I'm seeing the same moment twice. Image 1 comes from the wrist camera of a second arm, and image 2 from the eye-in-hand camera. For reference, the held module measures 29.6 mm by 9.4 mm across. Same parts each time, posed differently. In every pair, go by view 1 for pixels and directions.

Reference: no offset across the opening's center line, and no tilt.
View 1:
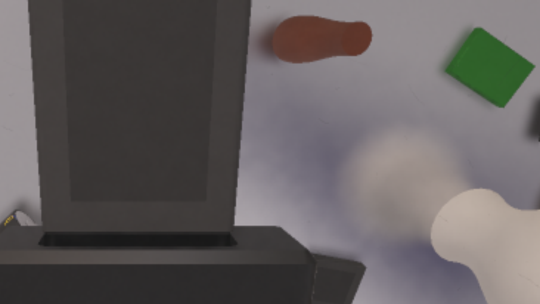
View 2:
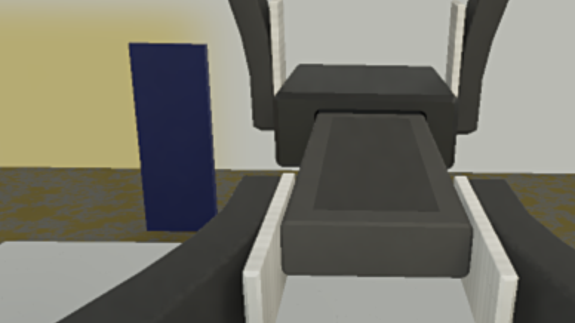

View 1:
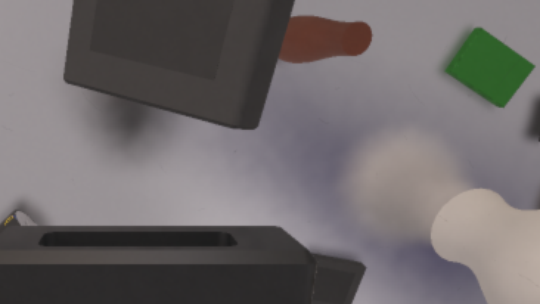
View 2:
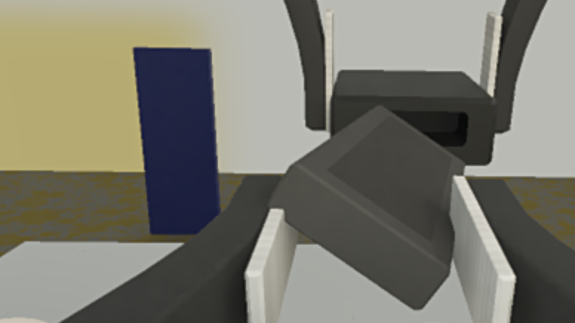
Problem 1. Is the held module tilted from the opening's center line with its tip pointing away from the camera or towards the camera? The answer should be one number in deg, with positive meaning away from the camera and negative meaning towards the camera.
4
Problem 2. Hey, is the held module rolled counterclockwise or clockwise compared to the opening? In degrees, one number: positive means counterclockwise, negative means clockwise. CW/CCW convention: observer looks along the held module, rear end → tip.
-31
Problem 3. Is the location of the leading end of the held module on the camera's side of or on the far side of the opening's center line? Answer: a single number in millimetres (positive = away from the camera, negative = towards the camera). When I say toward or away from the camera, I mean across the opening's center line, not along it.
0.7
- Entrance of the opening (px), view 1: (137, 238)
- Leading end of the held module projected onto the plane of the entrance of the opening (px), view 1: (154, 237)

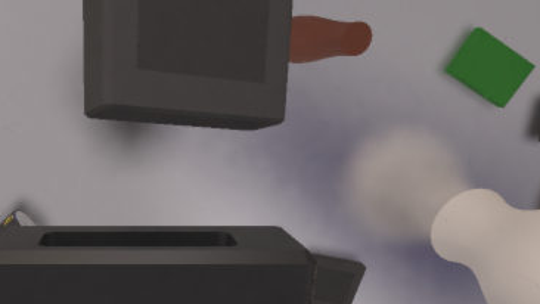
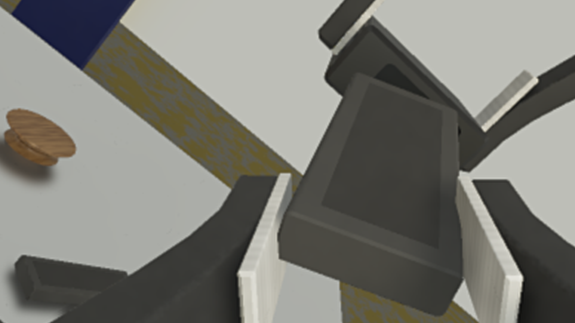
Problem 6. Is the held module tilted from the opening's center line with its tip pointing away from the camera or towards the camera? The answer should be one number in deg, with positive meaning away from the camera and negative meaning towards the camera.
-11
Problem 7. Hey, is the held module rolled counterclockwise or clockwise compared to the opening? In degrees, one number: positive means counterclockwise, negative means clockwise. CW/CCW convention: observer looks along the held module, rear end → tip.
23
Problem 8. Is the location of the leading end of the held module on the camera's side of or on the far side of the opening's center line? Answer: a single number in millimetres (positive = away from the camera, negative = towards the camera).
0.4
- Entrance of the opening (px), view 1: (137, 238)
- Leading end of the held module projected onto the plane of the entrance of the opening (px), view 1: (181, 238)
